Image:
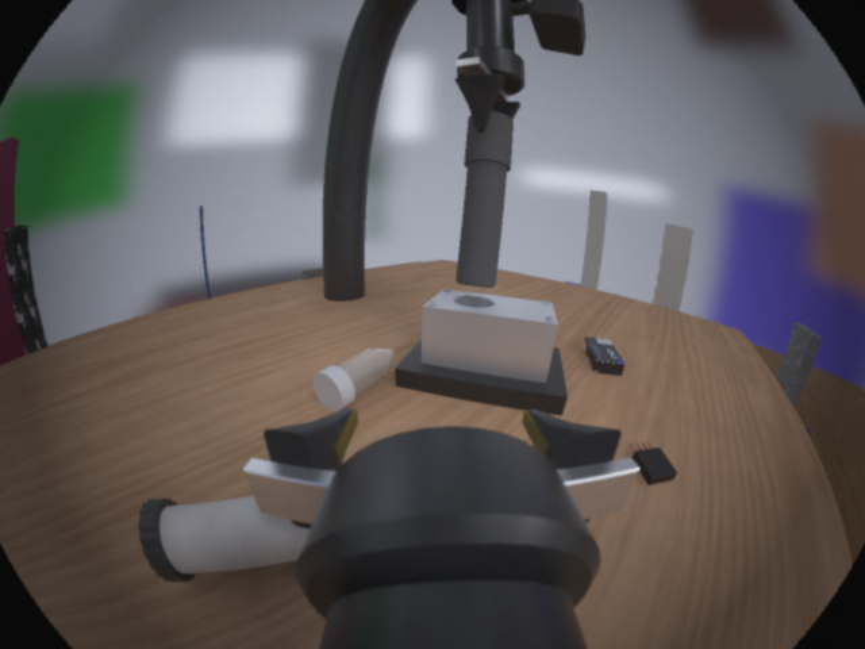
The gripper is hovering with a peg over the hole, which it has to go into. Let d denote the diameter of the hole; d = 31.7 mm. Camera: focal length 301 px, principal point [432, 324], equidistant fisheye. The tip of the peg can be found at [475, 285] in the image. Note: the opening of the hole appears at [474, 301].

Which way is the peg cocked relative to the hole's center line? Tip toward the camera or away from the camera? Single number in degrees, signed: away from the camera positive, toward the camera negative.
-9
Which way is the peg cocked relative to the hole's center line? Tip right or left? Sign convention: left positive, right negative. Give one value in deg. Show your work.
Tip at [475, 285]
50 mm back along its center line: [482, 220]
If it were straight, that would be at [479, 219]
The difference has a component of 3.1 px right
At about 1.33 px/mm, that's 3.1 / 1.33 = 2.3 mm
Its back end leans asin(2.3 / 50) = 3° that way, so its tip points left
So: +3
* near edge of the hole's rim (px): [473, 306]
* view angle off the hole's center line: 75 degrees
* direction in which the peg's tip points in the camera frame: [-0.10, 0.97, 0.21]
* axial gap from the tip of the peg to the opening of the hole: 12.7 mm
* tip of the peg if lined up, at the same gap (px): [475, 285]
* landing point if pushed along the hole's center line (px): [474, 301]
